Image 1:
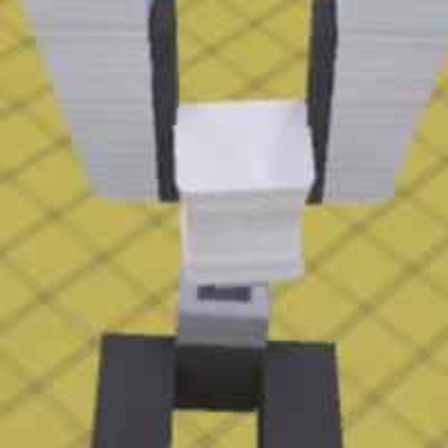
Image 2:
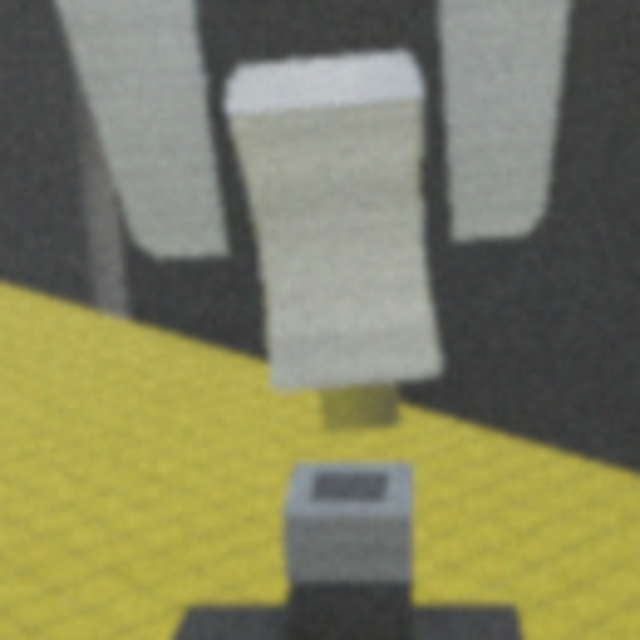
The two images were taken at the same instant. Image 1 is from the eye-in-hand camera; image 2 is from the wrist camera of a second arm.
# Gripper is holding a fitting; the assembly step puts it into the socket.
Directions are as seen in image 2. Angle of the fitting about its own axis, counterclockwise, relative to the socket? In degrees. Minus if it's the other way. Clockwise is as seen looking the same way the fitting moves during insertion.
4
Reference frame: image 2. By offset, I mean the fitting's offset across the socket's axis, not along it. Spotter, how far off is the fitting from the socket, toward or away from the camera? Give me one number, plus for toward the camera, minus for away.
+4 mm
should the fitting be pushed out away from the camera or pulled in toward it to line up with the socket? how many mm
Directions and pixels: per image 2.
pushed out away from the camera, 4 mm
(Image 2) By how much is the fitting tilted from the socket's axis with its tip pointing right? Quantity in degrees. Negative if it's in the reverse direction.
4
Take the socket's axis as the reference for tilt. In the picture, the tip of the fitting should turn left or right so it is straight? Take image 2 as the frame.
left
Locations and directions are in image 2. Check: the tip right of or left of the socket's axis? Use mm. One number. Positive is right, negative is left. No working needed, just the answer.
1
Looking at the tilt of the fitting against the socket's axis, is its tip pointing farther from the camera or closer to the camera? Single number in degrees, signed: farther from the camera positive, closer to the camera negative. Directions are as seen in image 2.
12
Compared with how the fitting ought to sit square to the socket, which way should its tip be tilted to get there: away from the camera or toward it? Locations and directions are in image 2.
Toward it
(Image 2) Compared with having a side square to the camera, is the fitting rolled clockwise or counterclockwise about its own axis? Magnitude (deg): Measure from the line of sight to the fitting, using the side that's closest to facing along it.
Hard to tell from this view: somewhere between 7° clockwise and 24° counterclockwise. A closer look or another angle would help.
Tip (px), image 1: (241, 263)
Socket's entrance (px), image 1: (225, 277)
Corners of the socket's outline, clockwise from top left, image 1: (198, 254), (252, 257), (252, 301), (197, 298)
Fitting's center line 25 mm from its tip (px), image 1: (243, 159)
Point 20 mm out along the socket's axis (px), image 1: (236, 174)
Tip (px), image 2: (361, 410)
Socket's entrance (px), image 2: (350, 485)
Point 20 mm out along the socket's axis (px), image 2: (343, 268)
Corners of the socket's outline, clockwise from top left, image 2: (315, 470), (388, 470), (386, 500), (310, 501)
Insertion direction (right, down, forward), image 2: [0.00, 0.91, 0.41]
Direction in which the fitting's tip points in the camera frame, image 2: [0.06, 0.81, 0.59]
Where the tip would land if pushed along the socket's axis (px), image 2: (363, 504)
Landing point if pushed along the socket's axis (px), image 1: (235, 305)
